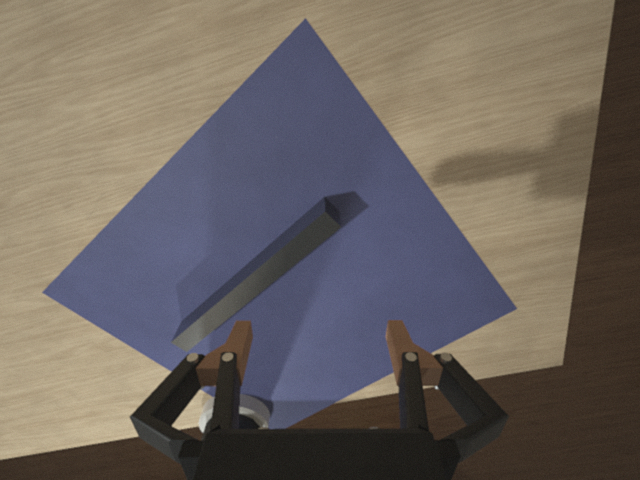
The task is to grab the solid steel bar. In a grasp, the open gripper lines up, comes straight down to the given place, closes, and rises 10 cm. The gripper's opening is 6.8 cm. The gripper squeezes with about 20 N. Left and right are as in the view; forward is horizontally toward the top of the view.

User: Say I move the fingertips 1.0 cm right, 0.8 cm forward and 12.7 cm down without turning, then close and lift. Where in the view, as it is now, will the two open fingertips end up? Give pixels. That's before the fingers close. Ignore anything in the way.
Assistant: [290, 207] and [373, 207]

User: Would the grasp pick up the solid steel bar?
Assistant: No

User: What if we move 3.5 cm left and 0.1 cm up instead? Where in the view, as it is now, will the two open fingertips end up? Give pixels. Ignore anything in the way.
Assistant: [181, 331] and [317, 330]

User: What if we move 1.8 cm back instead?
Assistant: [255, 354] and [383, 354]

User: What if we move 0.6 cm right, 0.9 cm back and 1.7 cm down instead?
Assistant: [269, 317] and [390, 317]

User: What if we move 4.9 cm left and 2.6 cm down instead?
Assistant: [174, 295] and [292, 295]
